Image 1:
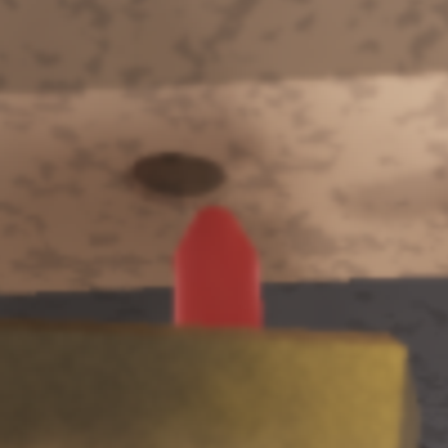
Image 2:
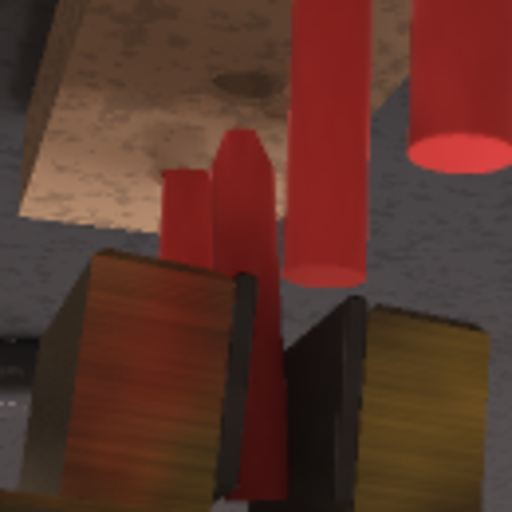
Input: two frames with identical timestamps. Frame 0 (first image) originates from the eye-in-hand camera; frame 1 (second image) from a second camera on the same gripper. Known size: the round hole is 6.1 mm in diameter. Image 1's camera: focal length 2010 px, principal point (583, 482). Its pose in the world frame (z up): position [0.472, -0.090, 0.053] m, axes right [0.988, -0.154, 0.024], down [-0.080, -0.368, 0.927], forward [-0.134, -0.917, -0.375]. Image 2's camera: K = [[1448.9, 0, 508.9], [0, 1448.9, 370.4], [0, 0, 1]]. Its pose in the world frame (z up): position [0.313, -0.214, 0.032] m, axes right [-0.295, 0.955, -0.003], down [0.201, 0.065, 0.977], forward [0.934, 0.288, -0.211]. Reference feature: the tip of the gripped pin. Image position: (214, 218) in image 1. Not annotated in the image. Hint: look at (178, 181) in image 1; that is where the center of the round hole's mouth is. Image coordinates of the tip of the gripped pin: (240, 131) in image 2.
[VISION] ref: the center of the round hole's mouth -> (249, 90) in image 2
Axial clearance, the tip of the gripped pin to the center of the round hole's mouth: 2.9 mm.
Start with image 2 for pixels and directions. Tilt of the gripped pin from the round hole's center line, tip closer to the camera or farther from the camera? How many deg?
closer, 7°
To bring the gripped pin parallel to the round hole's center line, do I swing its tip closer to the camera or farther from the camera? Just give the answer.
farther
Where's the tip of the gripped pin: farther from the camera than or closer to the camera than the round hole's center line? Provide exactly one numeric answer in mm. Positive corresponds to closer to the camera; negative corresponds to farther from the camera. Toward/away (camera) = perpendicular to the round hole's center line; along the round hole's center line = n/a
-2.4
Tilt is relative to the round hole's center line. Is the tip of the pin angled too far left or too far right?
Too far left
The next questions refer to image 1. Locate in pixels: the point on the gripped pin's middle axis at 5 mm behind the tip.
(216, 280)
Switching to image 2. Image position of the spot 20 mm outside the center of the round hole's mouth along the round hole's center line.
(239, 320)
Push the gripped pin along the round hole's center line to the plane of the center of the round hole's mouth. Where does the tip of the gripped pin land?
(241, 100)
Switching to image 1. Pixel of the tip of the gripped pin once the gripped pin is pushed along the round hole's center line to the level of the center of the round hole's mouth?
(215, 180)
